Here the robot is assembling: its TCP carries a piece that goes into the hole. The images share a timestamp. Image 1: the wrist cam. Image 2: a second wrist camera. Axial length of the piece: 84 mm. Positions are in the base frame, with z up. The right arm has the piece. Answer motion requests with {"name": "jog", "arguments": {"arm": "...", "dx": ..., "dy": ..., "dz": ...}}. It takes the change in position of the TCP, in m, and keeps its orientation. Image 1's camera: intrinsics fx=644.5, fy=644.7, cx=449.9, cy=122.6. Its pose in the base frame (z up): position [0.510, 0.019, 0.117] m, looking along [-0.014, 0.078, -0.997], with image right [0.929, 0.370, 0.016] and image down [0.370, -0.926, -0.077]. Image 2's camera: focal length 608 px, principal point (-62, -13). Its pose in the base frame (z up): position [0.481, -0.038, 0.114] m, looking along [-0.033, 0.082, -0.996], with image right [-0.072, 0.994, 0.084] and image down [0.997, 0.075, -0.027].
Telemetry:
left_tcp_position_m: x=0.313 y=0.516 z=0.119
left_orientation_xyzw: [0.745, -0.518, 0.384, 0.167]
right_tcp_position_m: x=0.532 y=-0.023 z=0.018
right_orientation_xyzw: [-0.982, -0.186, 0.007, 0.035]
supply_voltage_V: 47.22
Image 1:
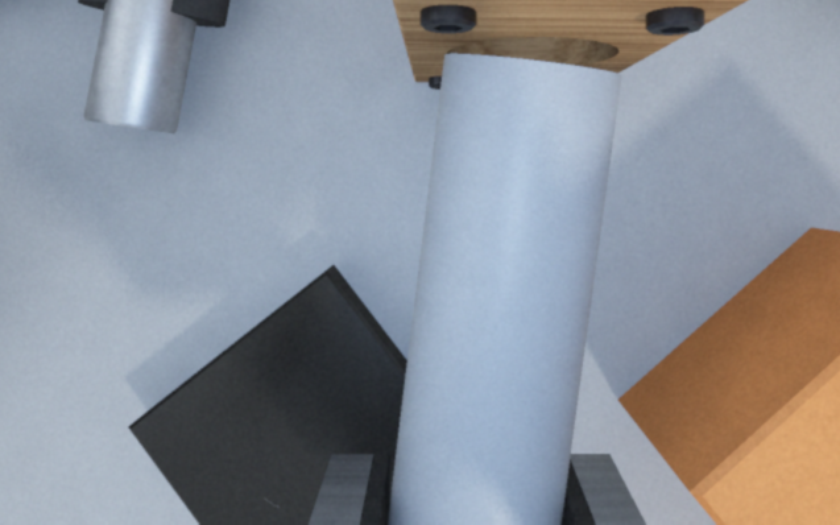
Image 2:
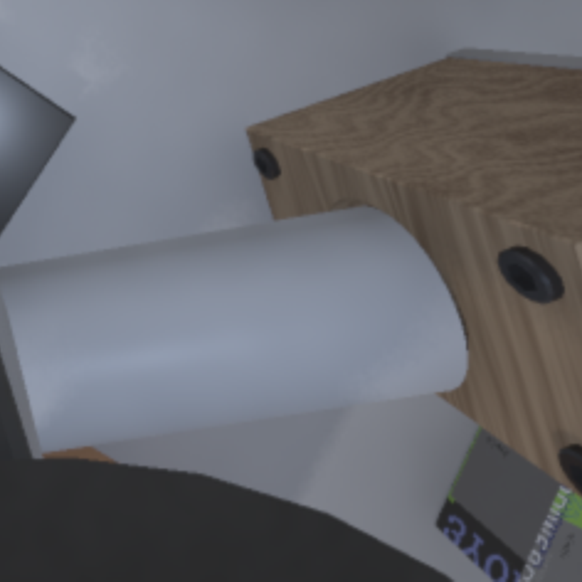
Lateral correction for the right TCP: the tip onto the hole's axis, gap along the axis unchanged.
{"name": "jog", "arguments": {"arm": "right", "dx": 0.000, "dy": 0.000, "dz": -0.004}}
